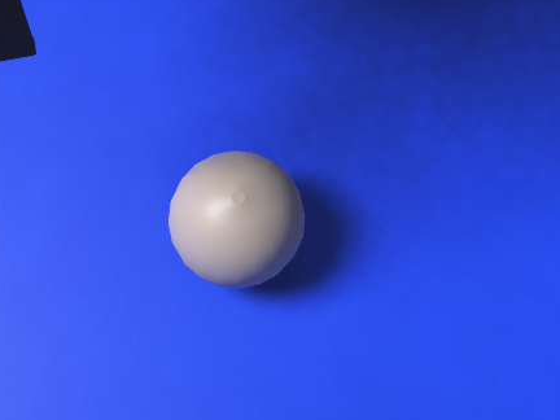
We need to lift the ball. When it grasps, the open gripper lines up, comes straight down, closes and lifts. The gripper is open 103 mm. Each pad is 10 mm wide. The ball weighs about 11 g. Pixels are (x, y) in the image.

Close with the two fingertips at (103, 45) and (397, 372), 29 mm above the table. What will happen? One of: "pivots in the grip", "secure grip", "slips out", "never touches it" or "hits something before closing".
slips out
